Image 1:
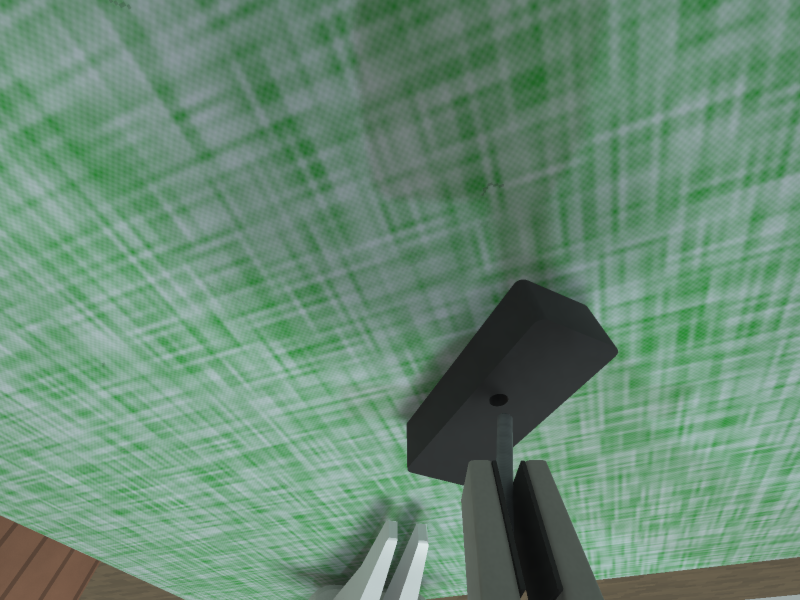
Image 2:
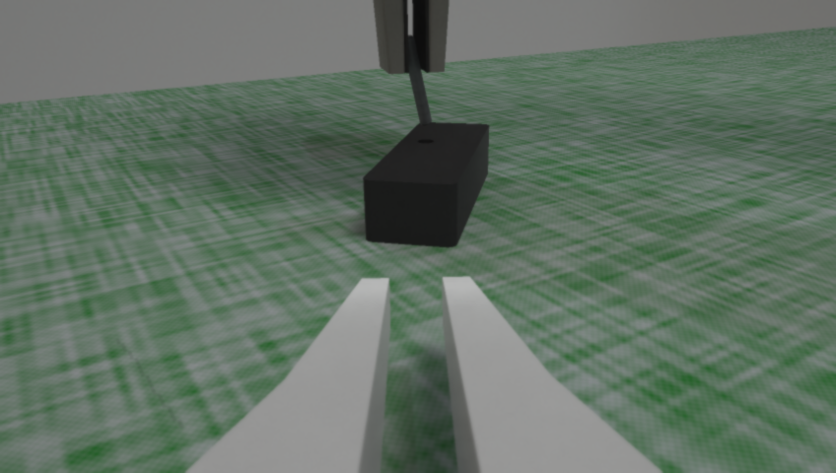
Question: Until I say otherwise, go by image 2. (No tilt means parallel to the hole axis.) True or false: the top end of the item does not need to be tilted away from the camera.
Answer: False
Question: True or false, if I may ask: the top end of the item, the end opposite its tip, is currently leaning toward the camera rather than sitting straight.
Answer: True
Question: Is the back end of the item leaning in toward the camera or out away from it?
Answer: toward
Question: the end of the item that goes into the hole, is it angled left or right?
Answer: right
